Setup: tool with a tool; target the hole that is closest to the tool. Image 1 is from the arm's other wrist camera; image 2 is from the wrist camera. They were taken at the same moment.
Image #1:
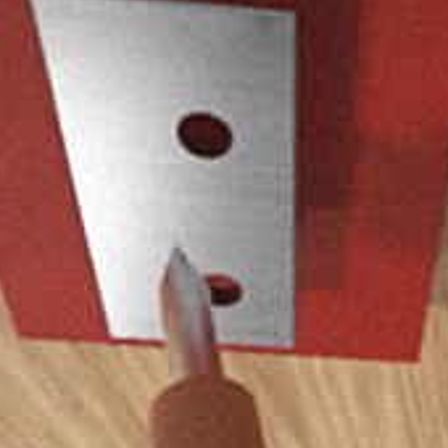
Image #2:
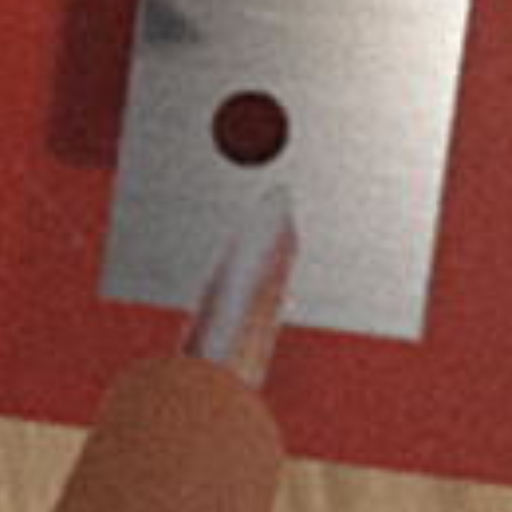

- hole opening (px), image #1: [204, 136]
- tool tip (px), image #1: [176, 247]
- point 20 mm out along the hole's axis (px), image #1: [187, 243]
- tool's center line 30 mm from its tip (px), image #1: [204, 420]
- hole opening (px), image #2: [250, 128]
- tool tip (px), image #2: [283, 187]
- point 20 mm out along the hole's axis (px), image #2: [257, 230]
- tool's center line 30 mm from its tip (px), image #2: [187, 451]
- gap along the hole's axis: 17.9 mm
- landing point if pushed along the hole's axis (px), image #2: [274, 102]
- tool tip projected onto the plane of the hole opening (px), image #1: [192, 152]
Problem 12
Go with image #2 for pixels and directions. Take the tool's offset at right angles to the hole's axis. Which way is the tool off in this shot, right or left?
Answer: It's off to the right.
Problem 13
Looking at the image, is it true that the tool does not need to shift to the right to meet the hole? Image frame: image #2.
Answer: Yes
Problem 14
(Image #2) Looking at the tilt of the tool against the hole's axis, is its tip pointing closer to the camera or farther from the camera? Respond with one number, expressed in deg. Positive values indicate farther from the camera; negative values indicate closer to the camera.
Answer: -4
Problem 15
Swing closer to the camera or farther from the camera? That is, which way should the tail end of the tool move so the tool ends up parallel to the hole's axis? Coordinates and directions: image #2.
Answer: closer
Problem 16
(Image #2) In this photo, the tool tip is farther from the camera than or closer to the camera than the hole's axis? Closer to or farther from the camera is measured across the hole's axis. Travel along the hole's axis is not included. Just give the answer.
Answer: closer
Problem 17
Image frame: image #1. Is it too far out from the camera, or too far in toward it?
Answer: Too far out from the camera, 3.1 mm.
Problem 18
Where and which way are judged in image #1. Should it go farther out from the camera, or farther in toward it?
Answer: Farther in toward the camera, 3.1 mm.
